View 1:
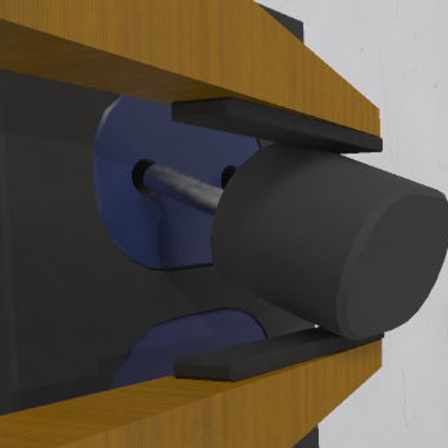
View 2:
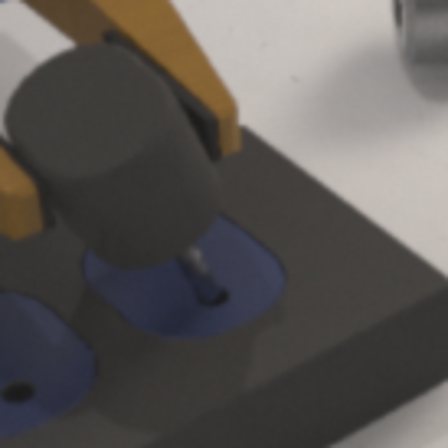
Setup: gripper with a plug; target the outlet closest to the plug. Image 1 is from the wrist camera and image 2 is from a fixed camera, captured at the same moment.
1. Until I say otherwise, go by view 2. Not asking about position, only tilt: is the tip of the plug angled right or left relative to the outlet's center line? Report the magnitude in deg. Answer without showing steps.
Right, 17 deg
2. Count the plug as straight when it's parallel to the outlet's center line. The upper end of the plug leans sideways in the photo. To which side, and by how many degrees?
Left, 17°
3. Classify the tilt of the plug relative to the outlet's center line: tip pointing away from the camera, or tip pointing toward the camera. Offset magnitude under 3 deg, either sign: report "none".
Away
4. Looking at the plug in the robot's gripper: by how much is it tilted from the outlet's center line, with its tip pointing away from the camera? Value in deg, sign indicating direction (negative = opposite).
11
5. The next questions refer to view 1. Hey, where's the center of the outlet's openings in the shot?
(193, 179)
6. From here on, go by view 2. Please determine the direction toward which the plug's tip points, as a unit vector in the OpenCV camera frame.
[0.25, 0.60, 0.76]
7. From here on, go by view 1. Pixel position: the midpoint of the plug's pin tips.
(197, 180)
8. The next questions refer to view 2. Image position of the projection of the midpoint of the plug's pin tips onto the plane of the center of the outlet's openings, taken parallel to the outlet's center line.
(181, 270)
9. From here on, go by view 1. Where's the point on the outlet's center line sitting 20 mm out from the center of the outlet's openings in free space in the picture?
(292, 175)
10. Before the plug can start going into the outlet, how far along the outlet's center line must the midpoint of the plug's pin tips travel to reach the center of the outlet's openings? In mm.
1 mm
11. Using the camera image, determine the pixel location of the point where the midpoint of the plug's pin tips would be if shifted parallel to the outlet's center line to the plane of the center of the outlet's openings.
(192, 180)
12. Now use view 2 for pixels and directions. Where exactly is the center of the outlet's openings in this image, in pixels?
(182, 270)
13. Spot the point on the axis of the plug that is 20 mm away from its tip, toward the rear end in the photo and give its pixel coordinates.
(137, 193)
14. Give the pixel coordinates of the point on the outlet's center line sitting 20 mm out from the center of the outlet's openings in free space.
(172, 176)
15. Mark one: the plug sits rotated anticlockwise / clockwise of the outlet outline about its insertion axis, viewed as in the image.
clockwise
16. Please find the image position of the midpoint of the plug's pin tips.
(180, 265)
